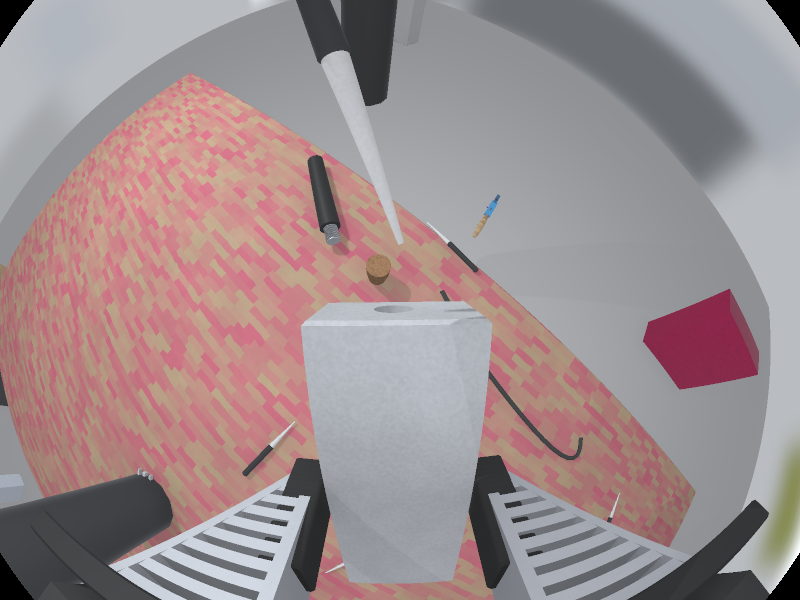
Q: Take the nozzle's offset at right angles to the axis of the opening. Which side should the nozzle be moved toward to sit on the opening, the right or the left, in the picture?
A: left
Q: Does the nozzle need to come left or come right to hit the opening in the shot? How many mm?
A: Left, 1.4 mm
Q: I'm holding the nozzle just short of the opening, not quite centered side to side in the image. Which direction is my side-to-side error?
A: Rightward.
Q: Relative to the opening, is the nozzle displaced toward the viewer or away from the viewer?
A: Toward the viewer
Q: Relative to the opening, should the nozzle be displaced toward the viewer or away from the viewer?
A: Away from the viewer
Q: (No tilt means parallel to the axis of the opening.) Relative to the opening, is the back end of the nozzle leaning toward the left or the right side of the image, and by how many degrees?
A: Toward the left side, 18 degrees
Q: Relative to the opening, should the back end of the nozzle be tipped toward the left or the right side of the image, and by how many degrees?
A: Toward the right side, 18 degrees
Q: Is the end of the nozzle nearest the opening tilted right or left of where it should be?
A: right
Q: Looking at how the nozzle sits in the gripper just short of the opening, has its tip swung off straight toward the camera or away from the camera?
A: Its tip has swung 7° away from the camera.
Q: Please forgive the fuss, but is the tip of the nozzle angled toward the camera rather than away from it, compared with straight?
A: No
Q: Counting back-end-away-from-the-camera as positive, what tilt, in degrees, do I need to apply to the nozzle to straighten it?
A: 7 degrees
